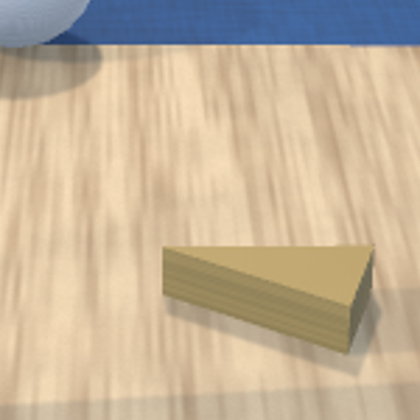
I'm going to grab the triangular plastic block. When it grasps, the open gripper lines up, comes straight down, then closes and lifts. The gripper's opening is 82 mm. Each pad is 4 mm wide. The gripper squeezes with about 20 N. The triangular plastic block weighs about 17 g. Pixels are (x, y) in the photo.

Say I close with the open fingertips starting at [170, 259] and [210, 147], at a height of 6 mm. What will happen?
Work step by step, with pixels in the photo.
Way in: clear.
Between the pads: nothing. They close 59 mm to the side of it.
Answer: The fingers miss it, and close on air.
